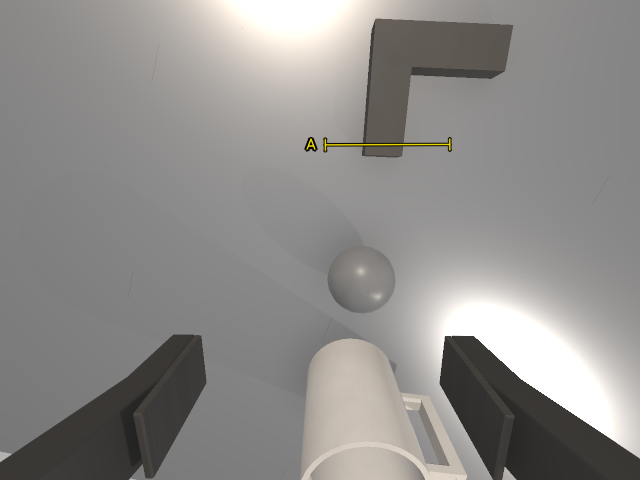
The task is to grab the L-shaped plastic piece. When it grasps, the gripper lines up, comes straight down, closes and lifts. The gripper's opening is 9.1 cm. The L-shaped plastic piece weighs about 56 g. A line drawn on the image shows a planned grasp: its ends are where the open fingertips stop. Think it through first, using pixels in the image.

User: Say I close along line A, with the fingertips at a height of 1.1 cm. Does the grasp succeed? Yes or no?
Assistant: Open fingertips: (325, 144) and (449, 144)
Way in: clear.
The fingers overlap it by 0.5 cm from their tips.
Width at the pads: 2.6 cm
Once gripped, the pads press on it head-on.
Weight: about 56 g
Center of mass: (415, 76), 5.0 cm horizontally from the middle of where it's gripped
The pads can hold that.
Answer: Yes
